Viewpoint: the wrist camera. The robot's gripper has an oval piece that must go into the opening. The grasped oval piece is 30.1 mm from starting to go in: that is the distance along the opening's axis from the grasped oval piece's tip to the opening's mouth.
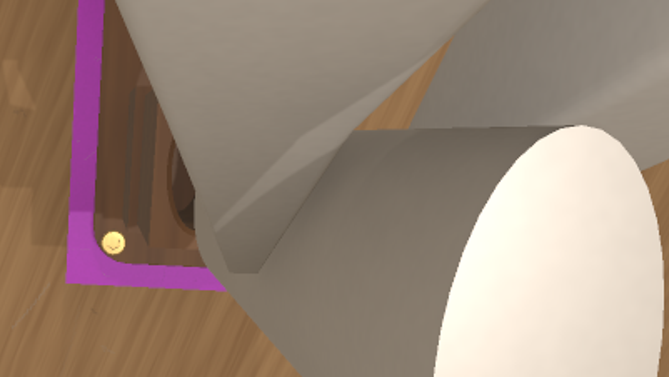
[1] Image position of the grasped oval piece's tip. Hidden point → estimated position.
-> [227, 206]

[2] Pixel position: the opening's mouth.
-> [201, 169]

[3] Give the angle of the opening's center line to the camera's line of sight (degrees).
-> 7°

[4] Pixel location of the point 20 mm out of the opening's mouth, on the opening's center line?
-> [216, 174]

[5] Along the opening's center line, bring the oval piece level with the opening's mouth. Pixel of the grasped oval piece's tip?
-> [203, 193]

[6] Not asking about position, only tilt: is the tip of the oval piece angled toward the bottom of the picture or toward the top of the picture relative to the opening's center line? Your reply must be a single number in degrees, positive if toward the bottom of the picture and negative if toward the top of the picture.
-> 0

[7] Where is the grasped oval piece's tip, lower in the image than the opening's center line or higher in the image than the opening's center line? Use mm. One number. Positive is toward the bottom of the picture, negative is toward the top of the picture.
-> +4.0

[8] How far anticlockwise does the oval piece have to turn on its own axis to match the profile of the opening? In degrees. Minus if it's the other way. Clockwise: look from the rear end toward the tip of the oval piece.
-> -1

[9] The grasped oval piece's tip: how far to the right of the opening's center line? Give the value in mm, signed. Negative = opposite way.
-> +0.3

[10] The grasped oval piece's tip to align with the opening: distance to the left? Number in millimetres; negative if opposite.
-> +0.3

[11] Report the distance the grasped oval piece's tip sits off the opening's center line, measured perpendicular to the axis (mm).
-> 4.1 mm
